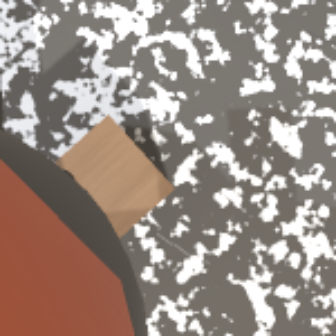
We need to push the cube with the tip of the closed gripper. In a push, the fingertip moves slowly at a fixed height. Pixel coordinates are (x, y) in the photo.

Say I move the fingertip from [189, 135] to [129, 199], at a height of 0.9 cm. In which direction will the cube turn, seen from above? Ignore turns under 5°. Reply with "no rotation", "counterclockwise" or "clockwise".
clockwise
